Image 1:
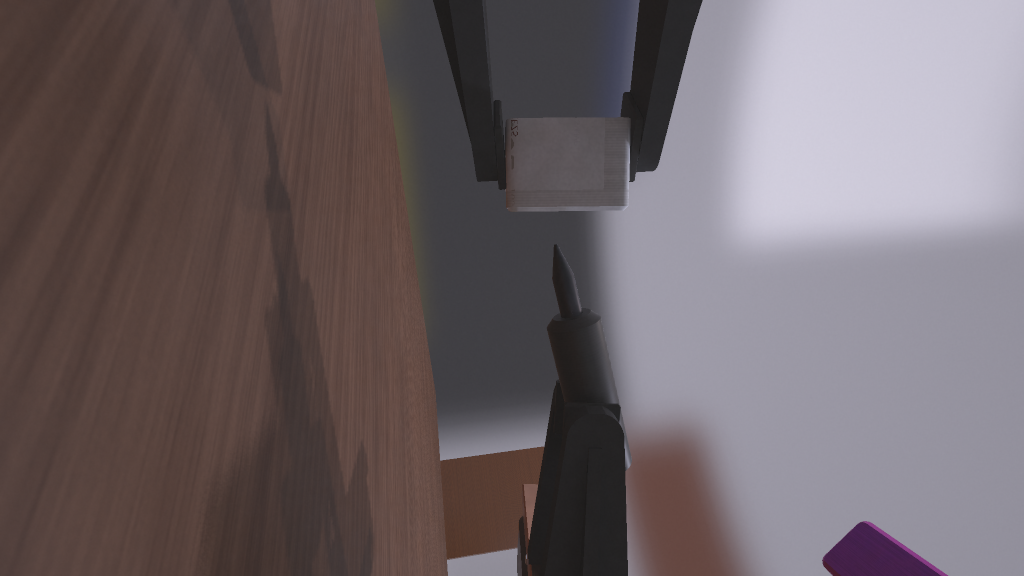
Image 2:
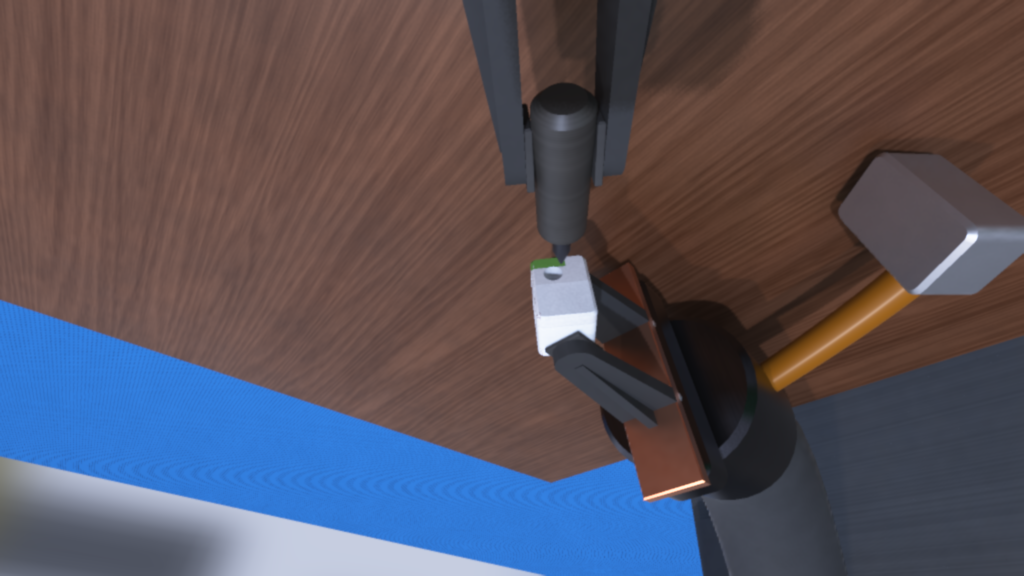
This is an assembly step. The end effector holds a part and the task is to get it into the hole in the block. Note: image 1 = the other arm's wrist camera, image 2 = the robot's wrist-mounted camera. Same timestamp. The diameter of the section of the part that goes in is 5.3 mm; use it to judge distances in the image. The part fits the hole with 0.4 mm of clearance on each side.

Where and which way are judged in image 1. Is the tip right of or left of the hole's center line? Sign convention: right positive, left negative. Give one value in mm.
3.6
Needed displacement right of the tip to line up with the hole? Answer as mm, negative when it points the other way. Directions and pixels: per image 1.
-3.6
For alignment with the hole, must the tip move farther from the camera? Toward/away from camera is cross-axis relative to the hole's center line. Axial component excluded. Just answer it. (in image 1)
yes
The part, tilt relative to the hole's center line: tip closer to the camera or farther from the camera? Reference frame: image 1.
closer
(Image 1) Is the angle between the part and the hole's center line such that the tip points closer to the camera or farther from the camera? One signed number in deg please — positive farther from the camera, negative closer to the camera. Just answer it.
-3
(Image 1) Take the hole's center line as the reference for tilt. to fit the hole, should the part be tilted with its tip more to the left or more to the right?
right
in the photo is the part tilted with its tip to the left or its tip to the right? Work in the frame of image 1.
left
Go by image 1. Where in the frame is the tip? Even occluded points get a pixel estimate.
[555, 244]
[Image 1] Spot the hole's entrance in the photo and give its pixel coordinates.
[540, 211]
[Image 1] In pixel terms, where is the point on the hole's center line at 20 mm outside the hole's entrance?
[540, 294]
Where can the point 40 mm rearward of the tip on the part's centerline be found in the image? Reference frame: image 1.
[591, 398]
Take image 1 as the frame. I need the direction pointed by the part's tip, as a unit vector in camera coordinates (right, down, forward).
[-0.24, -0.95, -0.19]
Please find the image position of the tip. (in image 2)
[561, 263]
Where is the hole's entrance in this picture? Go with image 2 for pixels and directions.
[553, 273]
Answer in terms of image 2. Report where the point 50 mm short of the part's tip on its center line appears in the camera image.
[563, 138]
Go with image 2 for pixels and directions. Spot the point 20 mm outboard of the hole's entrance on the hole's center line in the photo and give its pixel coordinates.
[552, 225]
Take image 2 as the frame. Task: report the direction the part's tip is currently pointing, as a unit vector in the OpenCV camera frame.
[0.08, 0.48, 0.87]
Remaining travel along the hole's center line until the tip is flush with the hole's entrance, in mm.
7.7 mm
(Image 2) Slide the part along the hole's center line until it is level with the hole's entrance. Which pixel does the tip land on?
[561, 280]
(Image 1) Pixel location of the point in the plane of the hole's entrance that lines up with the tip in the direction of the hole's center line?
[555, 211]
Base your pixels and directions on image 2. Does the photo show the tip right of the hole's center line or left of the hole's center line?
right
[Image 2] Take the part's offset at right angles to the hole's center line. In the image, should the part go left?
Yes
